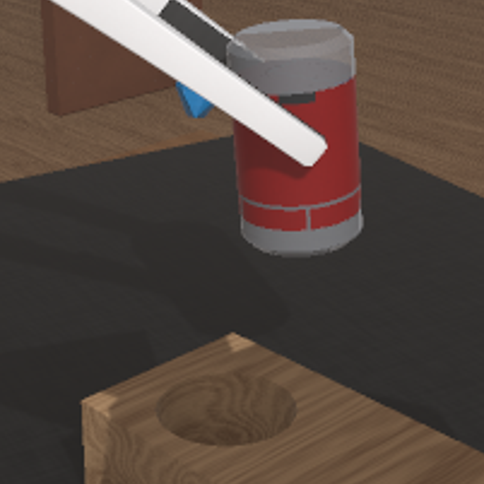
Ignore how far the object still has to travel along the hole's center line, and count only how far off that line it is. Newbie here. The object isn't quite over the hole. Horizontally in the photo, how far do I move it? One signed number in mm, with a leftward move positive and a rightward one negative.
+15.9 mm
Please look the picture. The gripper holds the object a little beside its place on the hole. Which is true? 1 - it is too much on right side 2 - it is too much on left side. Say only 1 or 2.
1
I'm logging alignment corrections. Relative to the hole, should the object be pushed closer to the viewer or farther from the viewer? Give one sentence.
It should be pushed closer to the viewer.
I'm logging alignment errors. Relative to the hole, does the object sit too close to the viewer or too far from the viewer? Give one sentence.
It sits too far from the viewer.
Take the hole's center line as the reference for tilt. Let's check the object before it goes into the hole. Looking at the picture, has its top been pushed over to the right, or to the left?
Left
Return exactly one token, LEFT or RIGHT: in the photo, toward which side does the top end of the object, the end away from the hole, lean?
LEFT
